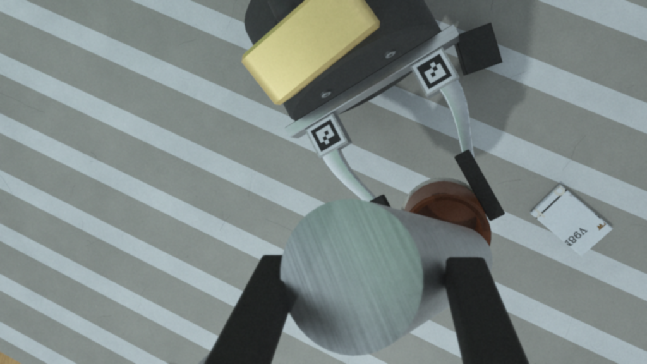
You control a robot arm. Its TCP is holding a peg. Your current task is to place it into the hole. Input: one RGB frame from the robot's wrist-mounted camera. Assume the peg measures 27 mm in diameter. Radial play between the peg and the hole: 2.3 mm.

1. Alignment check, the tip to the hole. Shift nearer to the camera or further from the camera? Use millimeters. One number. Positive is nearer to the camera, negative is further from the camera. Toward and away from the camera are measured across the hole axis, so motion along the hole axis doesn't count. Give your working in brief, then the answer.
Tip at (457, 259), hole at (445, 236)
Gap along the axis ≈ 17.0 mm
Pushed straight in, it lands at (454, 244)
Its miss has a component of 9.3 px further from the camera
Scale that way ≈ 2.16 px/mm
Offset = 9.3 / 2.16 = 4.3 mm
So: 4.3

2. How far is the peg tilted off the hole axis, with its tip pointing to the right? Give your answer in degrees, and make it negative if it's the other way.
10

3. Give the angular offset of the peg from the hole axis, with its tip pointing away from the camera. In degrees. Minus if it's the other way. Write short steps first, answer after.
Tip at (457, 259)
50 mm back along its center line: (430, 263)
If it were straight, that would be at (470, 323)
The difference has a component of 58.2 px nearer to the camera
At about 3.07 px/mm, that's 58.2 / 3.07 = 19.0 mm
Its back end leans asin(19.0 / 50) = 22° that way, so its tip points further from the camera
So: 22

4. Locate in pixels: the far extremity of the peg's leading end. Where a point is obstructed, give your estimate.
(461, 293)

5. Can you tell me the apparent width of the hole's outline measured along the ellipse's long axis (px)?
74 px

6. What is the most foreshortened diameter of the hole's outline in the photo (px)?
68 px

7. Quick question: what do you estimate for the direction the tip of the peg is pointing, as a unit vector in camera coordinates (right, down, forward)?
[0.43, 0.13, 0.89]
